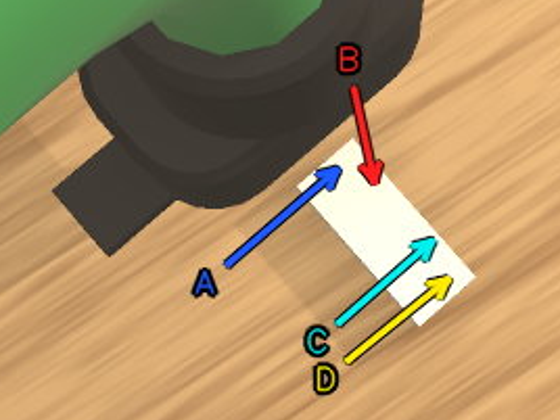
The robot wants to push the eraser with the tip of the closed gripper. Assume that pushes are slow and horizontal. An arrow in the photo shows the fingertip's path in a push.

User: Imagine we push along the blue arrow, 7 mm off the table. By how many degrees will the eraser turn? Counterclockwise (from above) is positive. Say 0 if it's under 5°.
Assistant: -31
